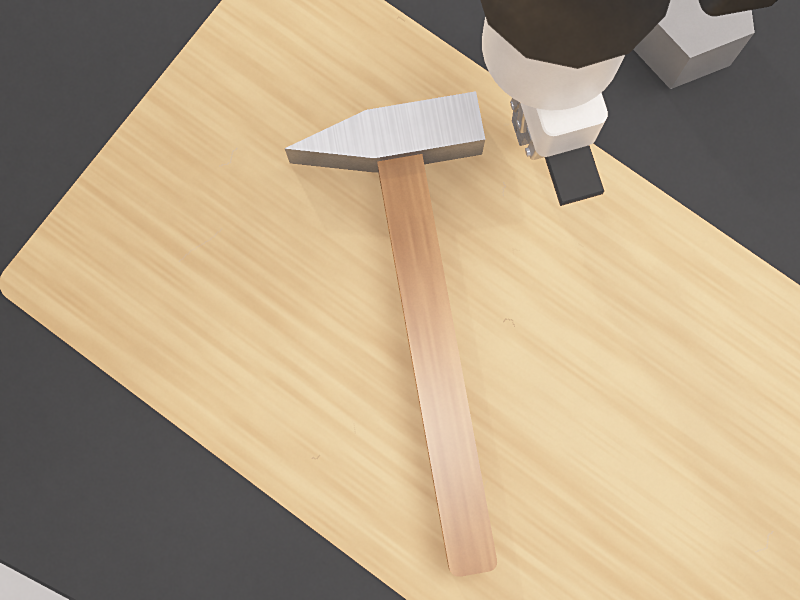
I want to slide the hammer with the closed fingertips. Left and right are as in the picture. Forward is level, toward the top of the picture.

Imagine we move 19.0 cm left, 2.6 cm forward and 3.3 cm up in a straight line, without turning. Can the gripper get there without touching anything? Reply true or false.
false
